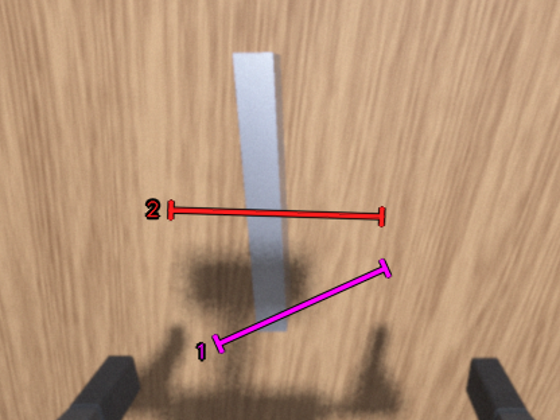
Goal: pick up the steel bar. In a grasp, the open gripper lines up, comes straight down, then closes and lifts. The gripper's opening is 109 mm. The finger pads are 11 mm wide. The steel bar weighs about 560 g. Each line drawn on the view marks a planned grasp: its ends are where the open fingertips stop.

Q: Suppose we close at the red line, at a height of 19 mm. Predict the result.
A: It's held firmly, and lifts cleanly.
